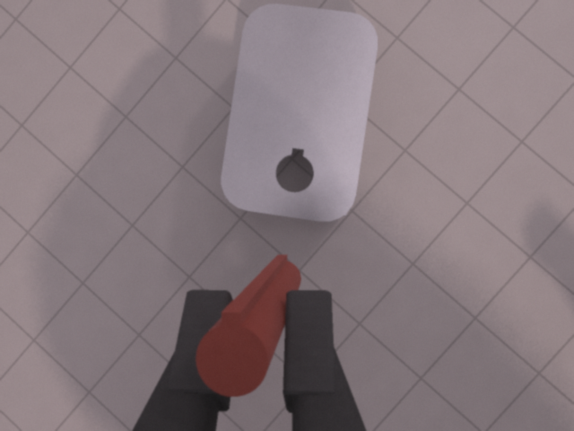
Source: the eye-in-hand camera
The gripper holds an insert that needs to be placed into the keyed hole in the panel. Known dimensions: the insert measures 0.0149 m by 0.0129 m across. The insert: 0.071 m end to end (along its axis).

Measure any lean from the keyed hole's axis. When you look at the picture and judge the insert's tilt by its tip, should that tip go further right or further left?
The tip should go further left.

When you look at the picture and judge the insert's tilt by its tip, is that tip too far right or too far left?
The tip is too far right.

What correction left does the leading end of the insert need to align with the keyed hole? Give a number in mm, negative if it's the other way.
-3.9

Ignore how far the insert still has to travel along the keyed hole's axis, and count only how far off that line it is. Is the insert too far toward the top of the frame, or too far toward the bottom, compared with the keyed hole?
Too far toward the bottom

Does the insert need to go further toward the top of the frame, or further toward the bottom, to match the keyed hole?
Further toward the top

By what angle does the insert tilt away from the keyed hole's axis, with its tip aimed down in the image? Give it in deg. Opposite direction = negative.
-3.2

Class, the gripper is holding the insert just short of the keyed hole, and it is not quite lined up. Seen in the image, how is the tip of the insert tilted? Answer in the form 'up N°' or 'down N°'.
up 3.2°

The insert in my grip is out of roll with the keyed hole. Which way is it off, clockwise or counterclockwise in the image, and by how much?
Counterclockwise, by 8.8°.

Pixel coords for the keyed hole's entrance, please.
[294, 173]

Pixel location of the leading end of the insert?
[282, 278]

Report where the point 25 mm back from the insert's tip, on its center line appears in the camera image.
[271, 296]

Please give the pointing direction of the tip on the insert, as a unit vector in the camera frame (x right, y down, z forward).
[0.12, -0.05, 0.99]

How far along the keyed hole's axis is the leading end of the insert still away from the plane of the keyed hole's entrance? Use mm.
Unclear when looking along the axis: roughly 0 to 7 mm. A side view would help.

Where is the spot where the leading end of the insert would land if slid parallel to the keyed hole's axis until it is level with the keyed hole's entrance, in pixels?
[283, 276]

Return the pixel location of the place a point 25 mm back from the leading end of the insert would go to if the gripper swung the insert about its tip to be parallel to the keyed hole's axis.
[276, 291]
